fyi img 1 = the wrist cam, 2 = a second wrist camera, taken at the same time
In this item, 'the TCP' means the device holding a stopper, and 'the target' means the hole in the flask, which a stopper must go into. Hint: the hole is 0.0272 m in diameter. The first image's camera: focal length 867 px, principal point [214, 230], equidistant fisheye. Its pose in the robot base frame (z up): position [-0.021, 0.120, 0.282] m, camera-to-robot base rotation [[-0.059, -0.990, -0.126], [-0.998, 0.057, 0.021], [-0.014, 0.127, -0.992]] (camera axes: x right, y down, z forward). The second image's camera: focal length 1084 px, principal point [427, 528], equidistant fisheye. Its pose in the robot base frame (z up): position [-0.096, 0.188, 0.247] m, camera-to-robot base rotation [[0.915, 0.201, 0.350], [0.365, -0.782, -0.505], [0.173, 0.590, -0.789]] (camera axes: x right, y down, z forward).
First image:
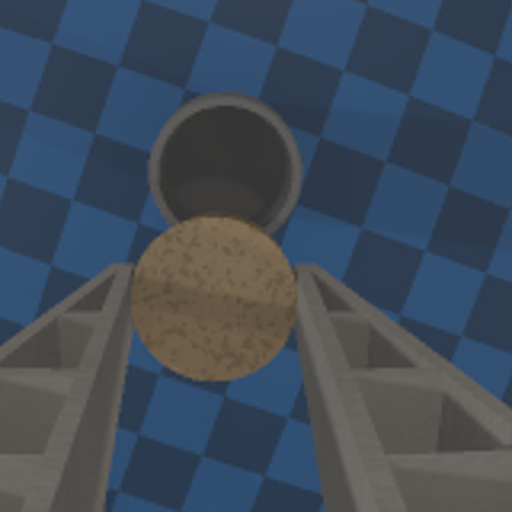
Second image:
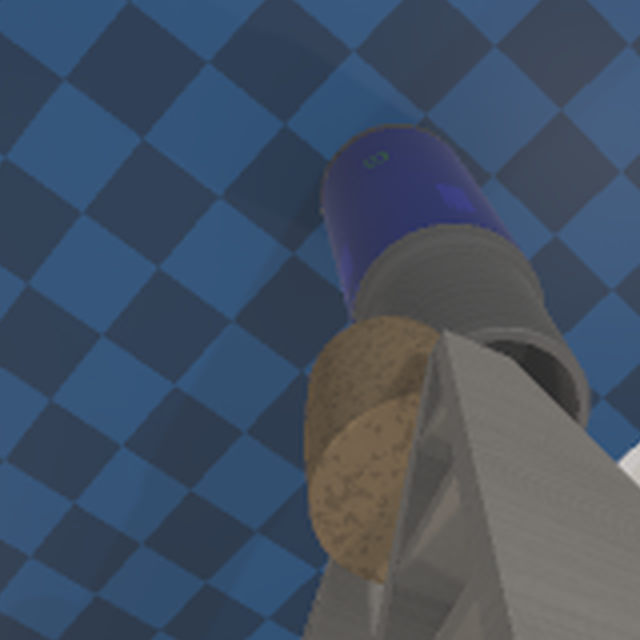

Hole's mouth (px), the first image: [225, 173]
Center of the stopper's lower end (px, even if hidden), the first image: [221, 271]
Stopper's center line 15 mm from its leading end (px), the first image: [217, 284]
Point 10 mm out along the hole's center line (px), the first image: [225, 176]
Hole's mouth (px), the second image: [495, 419]
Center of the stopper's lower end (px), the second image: [384, 386]
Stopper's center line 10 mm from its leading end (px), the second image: [396, 419]
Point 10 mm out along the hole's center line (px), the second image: [510, 453]
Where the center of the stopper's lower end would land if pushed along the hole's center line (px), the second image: [381, 377]
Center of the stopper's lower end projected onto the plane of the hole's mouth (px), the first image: [221, 268]
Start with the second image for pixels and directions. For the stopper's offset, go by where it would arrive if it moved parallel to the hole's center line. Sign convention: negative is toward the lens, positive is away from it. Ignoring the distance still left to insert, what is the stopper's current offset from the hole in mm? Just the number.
-14
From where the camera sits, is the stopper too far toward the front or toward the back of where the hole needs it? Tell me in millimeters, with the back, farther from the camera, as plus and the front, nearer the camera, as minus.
-14 mm
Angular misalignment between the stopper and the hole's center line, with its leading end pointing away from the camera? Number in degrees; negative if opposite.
+2
